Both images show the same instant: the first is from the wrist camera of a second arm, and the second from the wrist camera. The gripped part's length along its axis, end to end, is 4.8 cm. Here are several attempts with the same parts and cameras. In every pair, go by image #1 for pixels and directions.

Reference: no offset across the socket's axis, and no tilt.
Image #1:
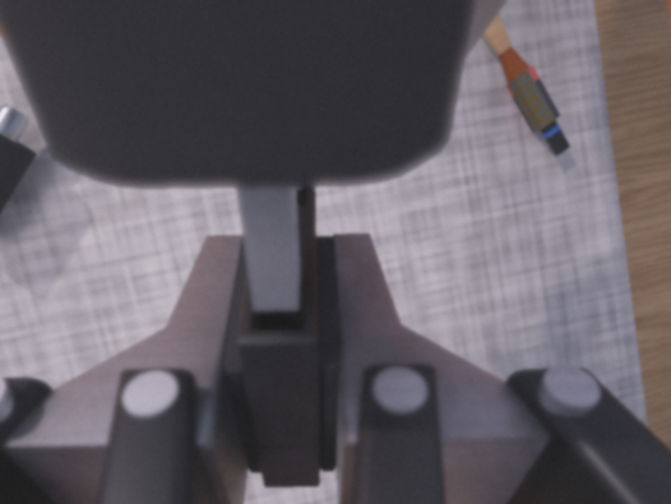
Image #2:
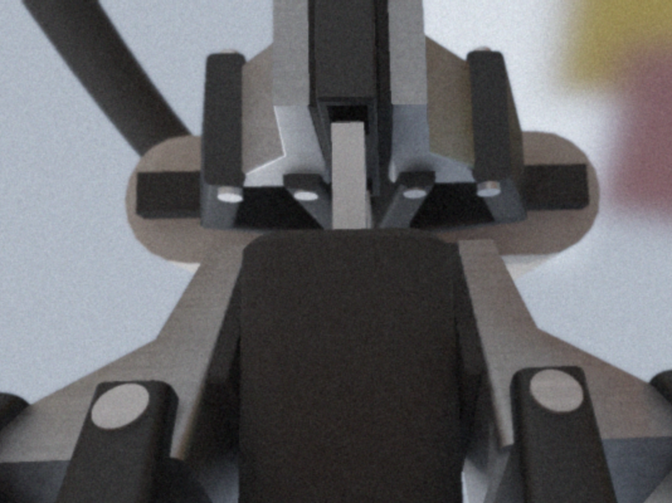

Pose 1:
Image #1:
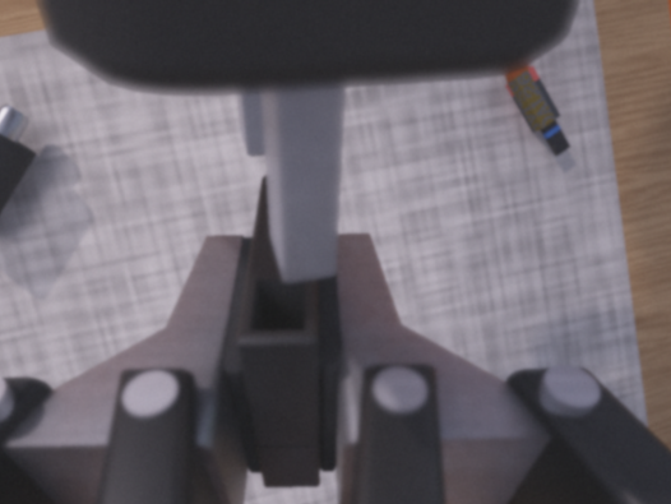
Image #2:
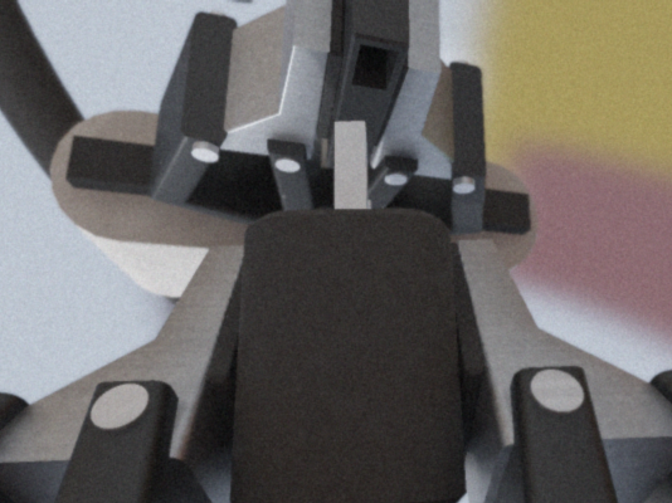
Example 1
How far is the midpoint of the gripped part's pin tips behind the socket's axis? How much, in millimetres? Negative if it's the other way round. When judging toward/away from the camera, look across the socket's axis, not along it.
-3.5
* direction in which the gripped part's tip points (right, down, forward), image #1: [-0.02, 0.73, 0.68]

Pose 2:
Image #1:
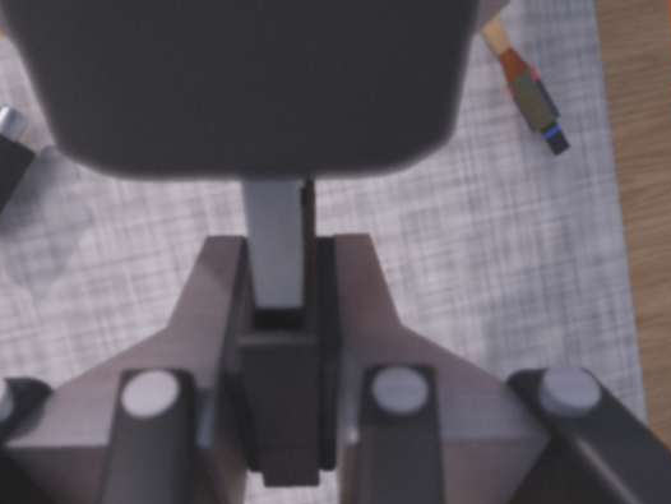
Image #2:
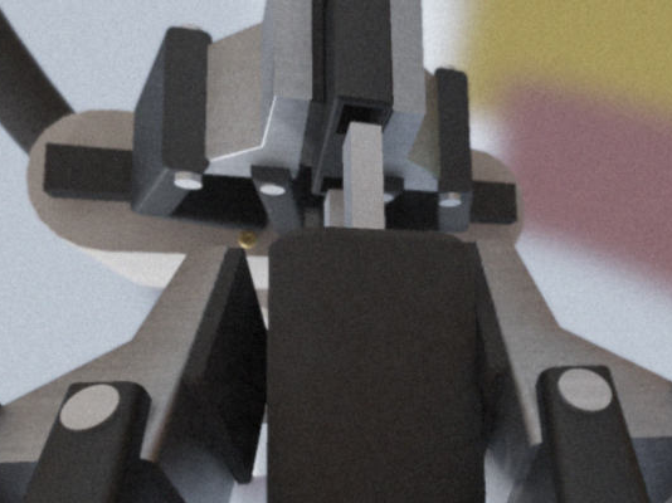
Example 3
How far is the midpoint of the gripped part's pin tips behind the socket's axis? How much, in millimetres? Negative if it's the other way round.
+0.2
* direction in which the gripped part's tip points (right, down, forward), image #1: [0.01, 0.73, 0.68]

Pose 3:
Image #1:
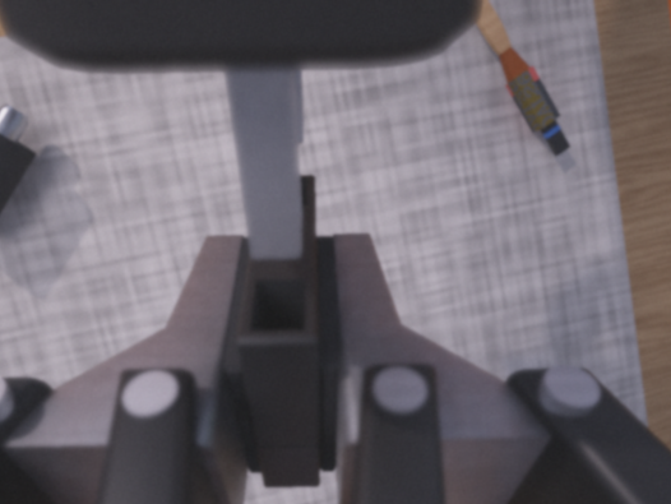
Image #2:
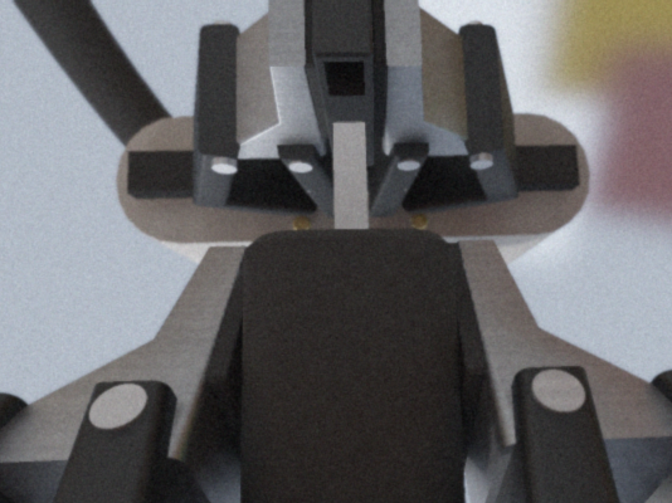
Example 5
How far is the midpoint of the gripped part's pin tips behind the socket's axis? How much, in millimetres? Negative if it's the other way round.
-0.2
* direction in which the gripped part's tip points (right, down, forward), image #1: [0.01, 0.73, 0.68]

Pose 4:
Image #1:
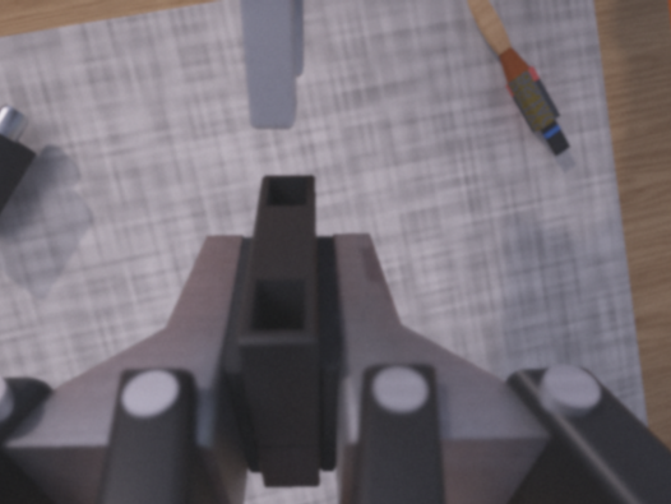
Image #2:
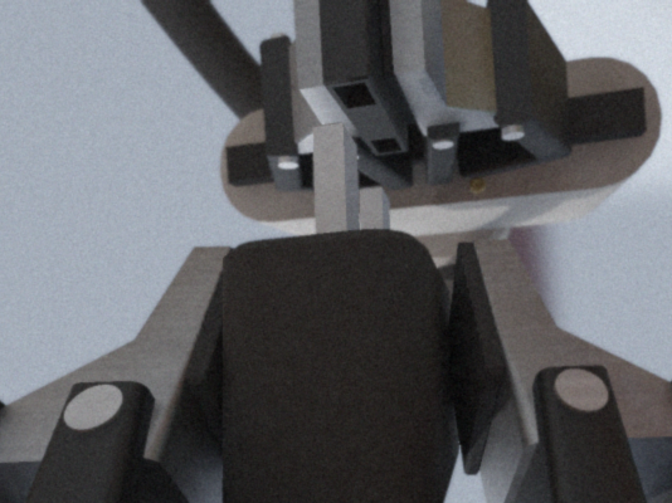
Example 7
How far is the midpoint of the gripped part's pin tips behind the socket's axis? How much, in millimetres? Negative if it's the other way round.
+12.3
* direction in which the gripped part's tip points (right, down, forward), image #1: [0.00, 0.79, 0.61]
